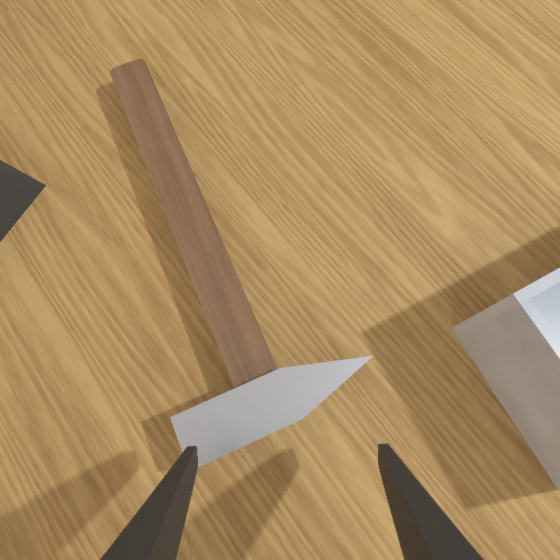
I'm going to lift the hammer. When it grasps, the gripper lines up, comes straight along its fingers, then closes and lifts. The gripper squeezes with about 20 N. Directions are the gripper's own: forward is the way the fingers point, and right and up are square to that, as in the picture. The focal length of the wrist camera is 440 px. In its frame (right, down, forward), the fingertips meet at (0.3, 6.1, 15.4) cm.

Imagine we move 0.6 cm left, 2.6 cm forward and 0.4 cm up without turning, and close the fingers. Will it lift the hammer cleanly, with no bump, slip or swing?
No.

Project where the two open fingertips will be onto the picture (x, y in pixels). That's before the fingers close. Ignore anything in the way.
(193, 407) and (348, 405)

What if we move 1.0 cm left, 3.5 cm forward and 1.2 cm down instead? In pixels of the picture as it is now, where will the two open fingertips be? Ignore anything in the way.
(192, 431) and (338, 429)

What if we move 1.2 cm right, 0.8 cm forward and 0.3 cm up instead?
(232, 434) and (405, 432)

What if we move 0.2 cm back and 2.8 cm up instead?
(191, 383) and (381, 380)
